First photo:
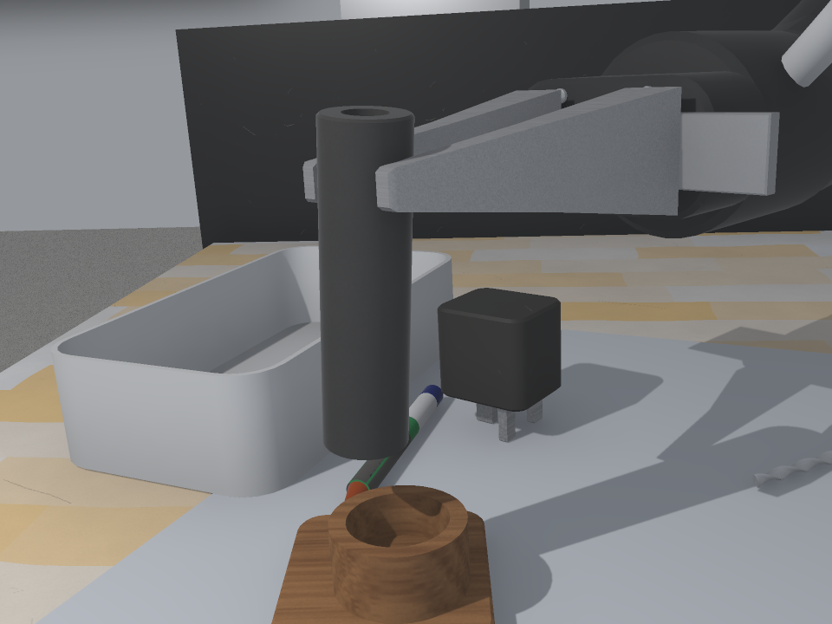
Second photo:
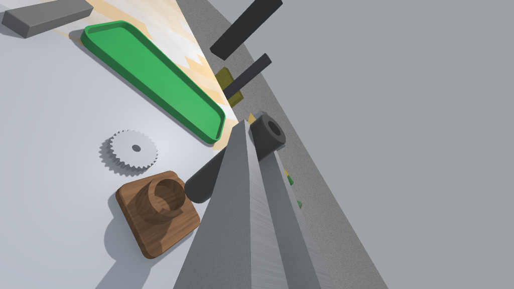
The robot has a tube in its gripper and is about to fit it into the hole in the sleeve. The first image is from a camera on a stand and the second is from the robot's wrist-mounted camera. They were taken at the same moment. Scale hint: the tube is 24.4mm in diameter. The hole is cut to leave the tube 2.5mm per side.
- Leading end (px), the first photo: (365, 438)
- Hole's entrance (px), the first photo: (397, 518)
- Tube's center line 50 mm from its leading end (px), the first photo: (365, 271)
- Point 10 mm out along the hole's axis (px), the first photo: (395, 486)
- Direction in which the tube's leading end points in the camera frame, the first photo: [-0.02, 0.93, 0.36]
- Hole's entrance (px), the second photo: (170, 194)
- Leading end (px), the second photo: (197, 190)
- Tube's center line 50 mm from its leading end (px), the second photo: (233, 160)
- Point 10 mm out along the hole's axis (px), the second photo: (177, 189)
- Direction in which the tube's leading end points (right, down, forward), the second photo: [-0.70, 0.55, 0.45]
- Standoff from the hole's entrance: 21 mm
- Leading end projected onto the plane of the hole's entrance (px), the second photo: (182, 199)
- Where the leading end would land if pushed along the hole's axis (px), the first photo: (370, 503)
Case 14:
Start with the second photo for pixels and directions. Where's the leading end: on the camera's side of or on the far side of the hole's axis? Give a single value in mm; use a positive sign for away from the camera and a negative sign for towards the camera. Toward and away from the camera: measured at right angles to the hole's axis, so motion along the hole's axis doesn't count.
+7
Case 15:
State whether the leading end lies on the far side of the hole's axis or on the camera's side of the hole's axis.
Far side
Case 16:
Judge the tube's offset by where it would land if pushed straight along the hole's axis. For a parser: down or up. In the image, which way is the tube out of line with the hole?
down
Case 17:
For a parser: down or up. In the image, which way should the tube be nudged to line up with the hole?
up
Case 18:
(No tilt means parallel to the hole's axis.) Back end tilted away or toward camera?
toward
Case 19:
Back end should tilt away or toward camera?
away
